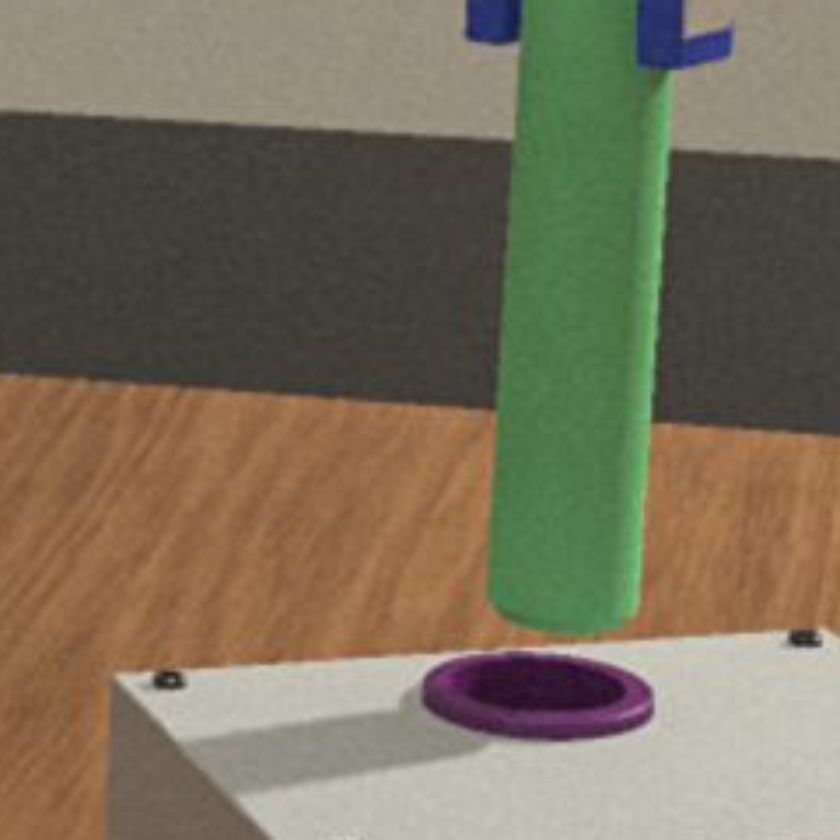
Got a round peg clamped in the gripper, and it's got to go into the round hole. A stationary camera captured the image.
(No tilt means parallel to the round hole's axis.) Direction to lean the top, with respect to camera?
Toward the camera.
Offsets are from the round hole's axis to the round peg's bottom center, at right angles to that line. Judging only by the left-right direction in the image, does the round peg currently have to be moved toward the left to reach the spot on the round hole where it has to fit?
Yes
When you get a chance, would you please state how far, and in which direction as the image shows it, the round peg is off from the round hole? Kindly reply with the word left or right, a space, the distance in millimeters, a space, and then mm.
right 2.2 mm
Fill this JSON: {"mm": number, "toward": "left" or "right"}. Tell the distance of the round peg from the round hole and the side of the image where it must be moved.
{"mm": 2.2, "toward": "left"}
